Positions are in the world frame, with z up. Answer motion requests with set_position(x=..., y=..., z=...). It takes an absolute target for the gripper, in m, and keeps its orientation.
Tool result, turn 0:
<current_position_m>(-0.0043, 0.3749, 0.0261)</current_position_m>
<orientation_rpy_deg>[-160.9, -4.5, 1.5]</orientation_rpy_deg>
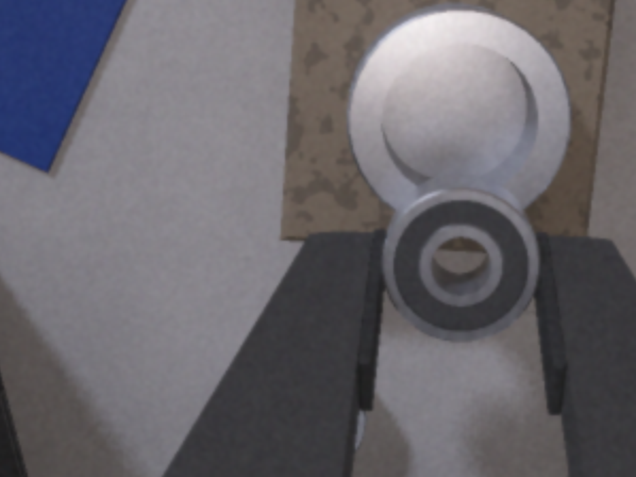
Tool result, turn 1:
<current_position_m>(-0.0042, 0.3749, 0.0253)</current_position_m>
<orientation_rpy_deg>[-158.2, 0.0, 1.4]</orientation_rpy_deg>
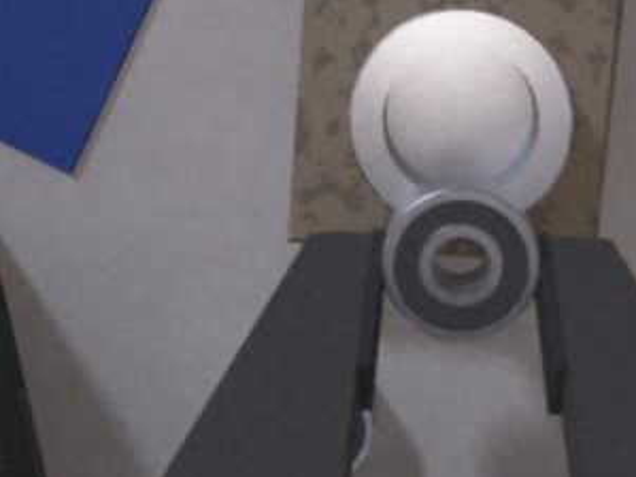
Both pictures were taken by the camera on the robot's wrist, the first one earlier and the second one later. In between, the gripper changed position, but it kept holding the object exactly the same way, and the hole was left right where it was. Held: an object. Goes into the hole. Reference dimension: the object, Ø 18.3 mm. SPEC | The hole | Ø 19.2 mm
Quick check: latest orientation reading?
[-158.2, 0.0, 1.4]
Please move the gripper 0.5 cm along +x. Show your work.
Now at (-0.0042, 0.3749, 0.0253)
Move by (0.0050, 0.0000, 0.0000)
x: -0.0042 + 0.0050 = 0.0008
y: 0.3749 + 0.0000 = 0.3749
z: 0.0253 + 0.0000 = 0.0253
=> set_position(x=0.0008, y=0.3749, z=0.0253)
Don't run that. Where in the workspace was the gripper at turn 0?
(-0.0043, 0.3749, 0.0261)
